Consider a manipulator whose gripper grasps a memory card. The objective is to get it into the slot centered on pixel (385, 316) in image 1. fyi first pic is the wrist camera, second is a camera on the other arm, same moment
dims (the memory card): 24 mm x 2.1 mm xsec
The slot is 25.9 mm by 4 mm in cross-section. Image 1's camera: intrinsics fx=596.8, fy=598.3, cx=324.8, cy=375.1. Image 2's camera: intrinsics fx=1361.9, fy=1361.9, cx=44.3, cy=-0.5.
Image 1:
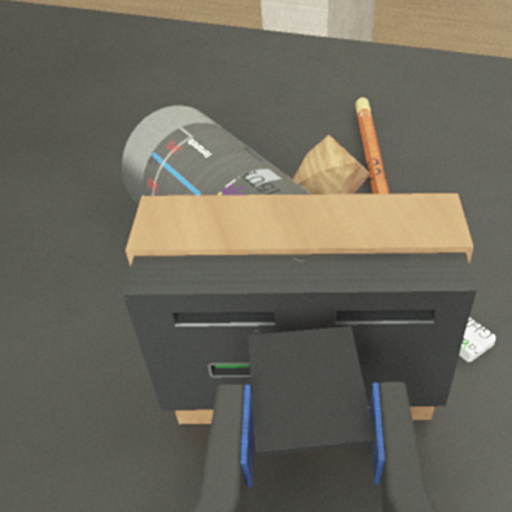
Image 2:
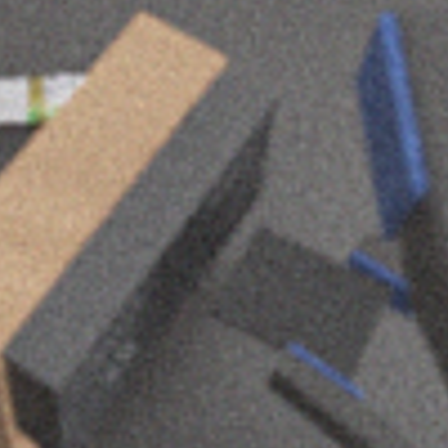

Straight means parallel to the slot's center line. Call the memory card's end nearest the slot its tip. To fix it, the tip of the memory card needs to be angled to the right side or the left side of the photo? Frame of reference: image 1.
It needs to be angled to the right side.

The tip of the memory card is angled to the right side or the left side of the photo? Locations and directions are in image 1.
It is angled to the left side.

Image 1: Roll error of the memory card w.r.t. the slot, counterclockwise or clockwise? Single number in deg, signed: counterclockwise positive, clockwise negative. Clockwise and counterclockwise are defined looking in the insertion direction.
0

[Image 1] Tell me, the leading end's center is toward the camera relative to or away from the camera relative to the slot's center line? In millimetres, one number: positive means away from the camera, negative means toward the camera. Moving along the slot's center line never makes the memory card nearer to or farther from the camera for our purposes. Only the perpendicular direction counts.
-12.1
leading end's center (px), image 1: [299, 333]
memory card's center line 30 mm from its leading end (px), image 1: [315, 439]
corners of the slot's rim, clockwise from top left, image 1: [336, 312], [435, 310], [433, 321], [336, 323]
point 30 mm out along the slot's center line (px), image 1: [397, 408]
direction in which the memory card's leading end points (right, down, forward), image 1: [-0.13, -0.76, 0.64]
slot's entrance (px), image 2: [225, 183]
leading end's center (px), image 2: [234, 268]
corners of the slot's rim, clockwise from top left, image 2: [254, 140], [253, 149], [195, 227], [195, 219]
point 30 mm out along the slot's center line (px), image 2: [337, 249]
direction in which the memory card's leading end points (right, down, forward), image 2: [-0.86, -0.38, 0.34]
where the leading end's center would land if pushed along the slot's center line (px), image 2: [174, 231]
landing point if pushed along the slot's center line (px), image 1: [300, 288]

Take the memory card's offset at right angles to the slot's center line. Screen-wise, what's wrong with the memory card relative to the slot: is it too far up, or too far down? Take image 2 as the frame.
It's too far down on the screen.

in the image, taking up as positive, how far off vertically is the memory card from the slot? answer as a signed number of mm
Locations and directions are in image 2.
-15.5 mm

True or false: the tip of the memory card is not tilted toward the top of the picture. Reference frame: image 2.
True

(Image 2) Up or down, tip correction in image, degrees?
Up 5°

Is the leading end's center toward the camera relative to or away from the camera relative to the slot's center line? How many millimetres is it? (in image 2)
toward, 19.0 mm

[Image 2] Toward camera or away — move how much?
19.0 mm away from the camera.
